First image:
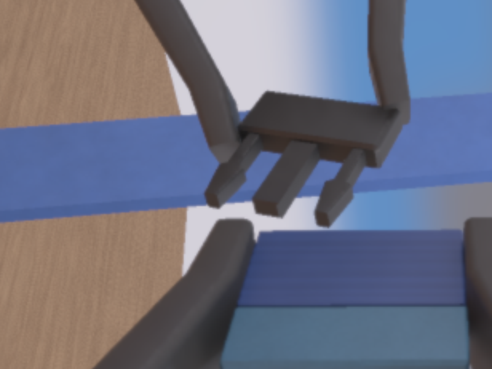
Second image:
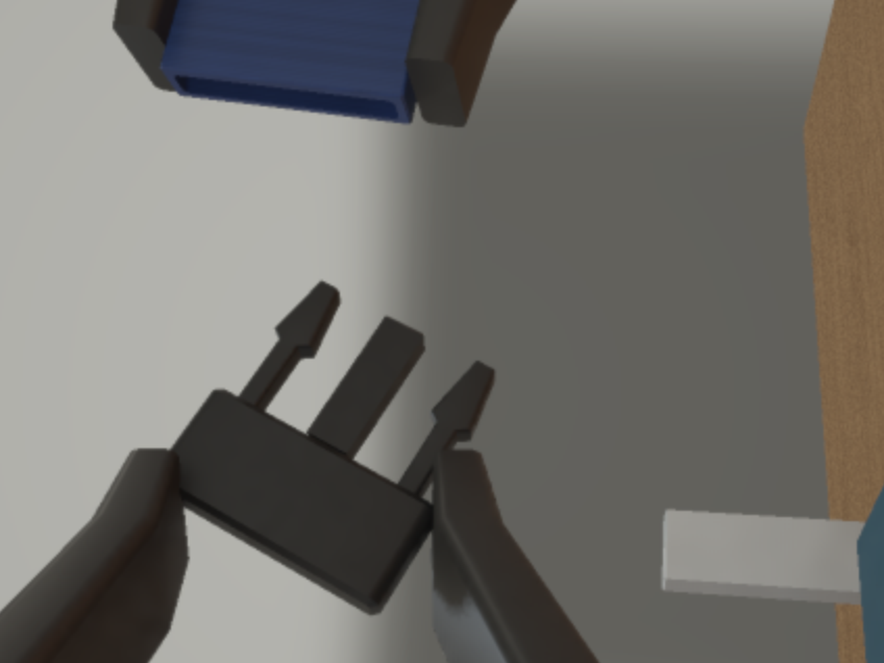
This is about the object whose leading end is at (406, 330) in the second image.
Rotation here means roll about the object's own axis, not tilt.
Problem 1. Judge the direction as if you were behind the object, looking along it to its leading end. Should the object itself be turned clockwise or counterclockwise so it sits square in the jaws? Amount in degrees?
Clockwise, 4 degrees
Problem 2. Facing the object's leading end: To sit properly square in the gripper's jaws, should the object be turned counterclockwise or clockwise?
Counterclockwise
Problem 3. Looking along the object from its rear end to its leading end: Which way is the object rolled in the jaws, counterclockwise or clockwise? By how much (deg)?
Counterclockwise, 4 degrees
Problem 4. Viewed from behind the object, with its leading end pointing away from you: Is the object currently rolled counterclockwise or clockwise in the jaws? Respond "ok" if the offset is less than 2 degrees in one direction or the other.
Counterclockwise
